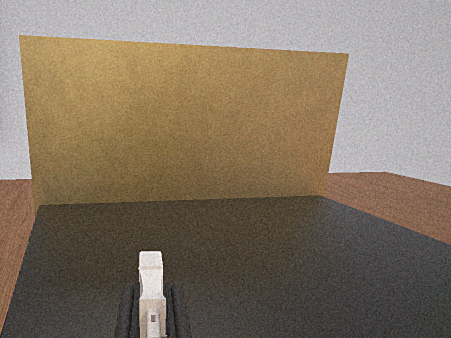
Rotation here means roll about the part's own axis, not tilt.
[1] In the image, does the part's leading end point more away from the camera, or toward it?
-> away
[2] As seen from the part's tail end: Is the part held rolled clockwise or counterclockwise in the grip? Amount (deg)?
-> 0°
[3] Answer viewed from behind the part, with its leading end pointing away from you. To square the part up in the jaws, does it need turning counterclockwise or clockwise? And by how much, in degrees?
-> 0°
